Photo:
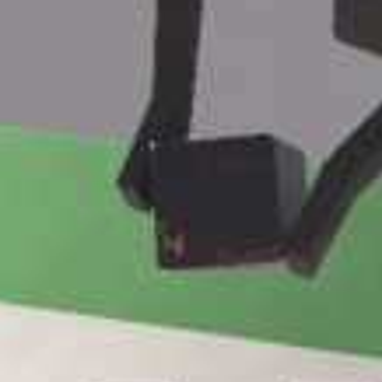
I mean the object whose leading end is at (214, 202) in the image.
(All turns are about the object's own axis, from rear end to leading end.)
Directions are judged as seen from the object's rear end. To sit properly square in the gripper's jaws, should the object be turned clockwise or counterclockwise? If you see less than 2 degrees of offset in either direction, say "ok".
counterclockwise
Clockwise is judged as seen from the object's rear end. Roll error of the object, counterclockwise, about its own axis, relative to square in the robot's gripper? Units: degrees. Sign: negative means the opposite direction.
-26
